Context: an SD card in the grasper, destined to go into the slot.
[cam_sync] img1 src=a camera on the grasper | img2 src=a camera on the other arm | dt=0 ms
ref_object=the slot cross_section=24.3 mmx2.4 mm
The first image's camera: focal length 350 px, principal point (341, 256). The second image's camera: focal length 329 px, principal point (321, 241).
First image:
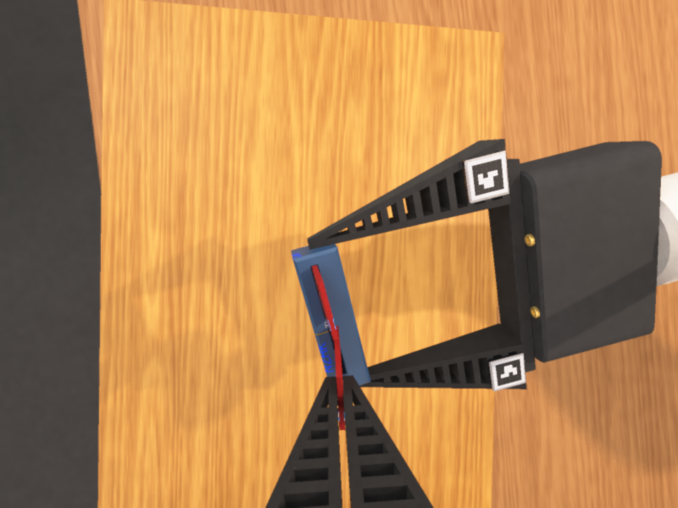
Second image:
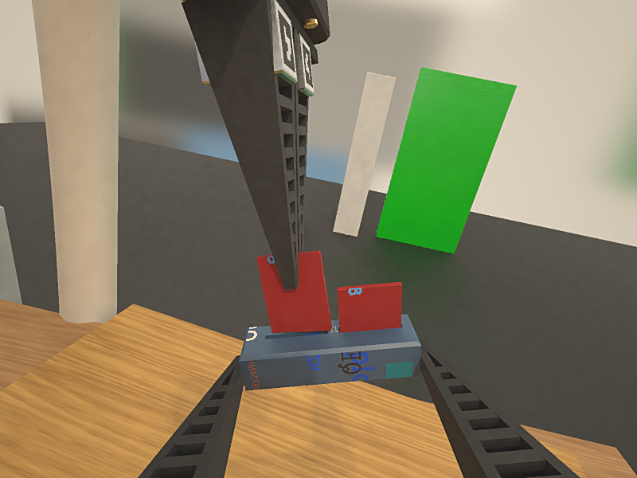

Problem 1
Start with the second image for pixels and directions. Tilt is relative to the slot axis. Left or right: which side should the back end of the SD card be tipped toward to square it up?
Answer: Right

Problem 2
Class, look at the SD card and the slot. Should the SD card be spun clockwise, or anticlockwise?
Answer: anticlockwise

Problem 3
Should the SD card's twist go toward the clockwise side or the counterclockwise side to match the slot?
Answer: counterclockwise

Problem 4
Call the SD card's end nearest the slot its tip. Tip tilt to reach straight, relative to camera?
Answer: 9° away from the camera.

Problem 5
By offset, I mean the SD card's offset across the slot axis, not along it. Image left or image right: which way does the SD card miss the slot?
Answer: Image right

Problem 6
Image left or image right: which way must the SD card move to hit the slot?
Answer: Image left
